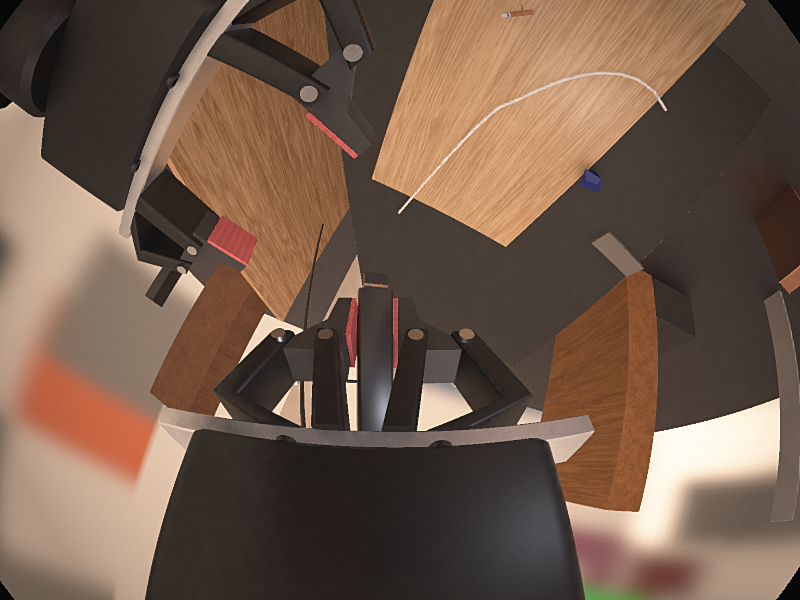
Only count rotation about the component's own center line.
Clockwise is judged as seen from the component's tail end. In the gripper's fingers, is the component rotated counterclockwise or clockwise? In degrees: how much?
clockwise, 16.7°
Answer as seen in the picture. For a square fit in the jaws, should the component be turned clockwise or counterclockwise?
counterclockwise
